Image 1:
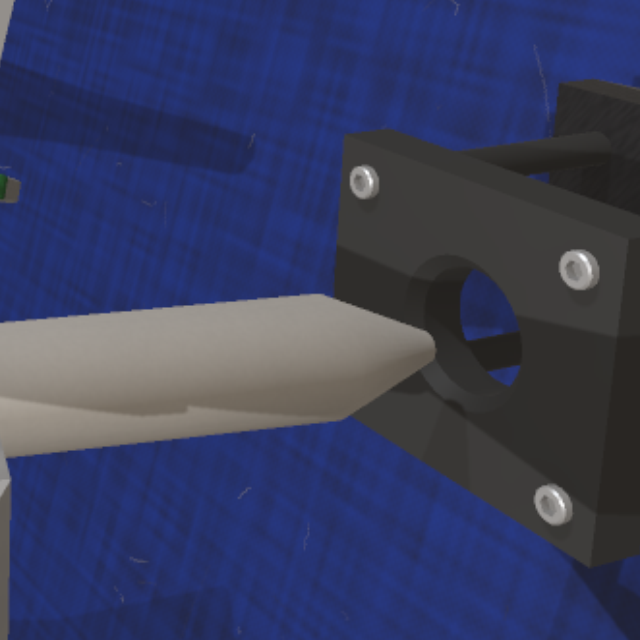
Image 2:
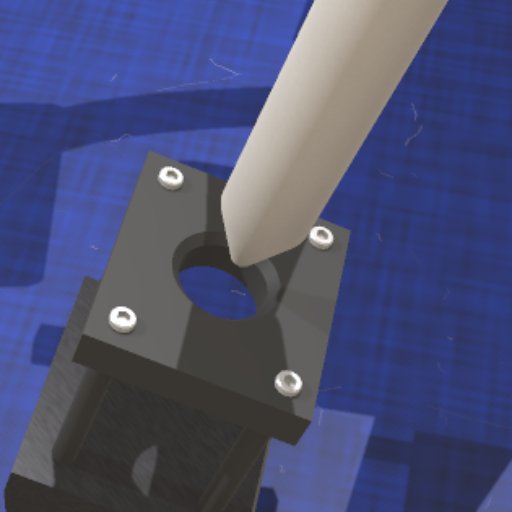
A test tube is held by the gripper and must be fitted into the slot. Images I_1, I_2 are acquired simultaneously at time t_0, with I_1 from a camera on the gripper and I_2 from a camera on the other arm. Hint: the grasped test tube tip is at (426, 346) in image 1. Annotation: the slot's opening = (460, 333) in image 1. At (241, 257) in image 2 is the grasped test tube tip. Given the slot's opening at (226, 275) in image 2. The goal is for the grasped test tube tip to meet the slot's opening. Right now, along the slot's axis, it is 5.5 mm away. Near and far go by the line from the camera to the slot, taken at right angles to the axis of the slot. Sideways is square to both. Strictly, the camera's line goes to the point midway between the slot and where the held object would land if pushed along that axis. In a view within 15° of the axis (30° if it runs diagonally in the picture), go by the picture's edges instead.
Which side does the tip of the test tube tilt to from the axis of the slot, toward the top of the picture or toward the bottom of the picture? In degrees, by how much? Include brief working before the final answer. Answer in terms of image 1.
Tip at (426, 346)
50 mm back along its center line: (60, 383)
If it were straight, that would be at (85, 413)
The difference has a component of 34.2 px toward the top of the picture
At about 8.61 px/mm, that's 34.2 / 8.61 = 4.0 mm
Its tail end leans asin(4.0 / 50) = 5° that way, so its tip points toward the bottom of the picture
=> down, 5°
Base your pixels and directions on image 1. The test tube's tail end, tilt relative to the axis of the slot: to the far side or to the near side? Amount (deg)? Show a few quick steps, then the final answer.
If it were straight, the test tube would be seen about 50° from end-on
It's seen about 57° from end-on
Its tail end leans 57 - 50 = 7° to the far side, so its tip points to the near side
=> far side, 7°
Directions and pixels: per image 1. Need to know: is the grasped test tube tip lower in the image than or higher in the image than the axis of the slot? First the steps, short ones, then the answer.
Tip at (426, 346), slot at (460, 333)
Gap along the axis ≈ 5.5 mm
Pushed straight in, it lands at (460, 339)
Its miss has a component of 6.7 px toward the bottom of the picture
Scale that way ≈ 7.97 px/mm
Offset = 6.7 / 7.97 = 0.8 mm
=> lower
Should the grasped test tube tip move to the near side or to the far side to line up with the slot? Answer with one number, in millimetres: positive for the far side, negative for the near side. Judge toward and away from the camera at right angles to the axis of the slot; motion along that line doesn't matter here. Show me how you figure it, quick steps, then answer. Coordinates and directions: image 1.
Image 1: tip at (426, 346), slot at (460, 333)
Image 2: tip at (241, 257), slot at (226, 275)
Let g be the gap along the axis, d the offset away from image 1's camera, and s the offset downward in image 1
s ≈ 0.8 mm
In image 1 it looks 4.4 mm out along the axis: 0.76 g + 0.66 d = 4.4
In image 2 it looks 4.0 mm out along the axis: 0.7 g - 0.56 d + 0.44 s = 4.0
Solving: g = 5.5 mm, d = 0.3 mm
=> -0.3
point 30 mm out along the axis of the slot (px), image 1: (266, 370)
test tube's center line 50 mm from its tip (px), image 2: (341, 71)
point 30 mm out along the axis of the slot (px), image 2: (286, 159)
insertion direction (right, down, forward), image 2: [-0.29, 0.58, 0.76]
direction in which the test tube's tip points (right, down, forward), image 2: [-0.25, 0.47, 0.85]
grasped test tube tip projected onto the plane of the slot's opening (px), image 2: (231, 276)
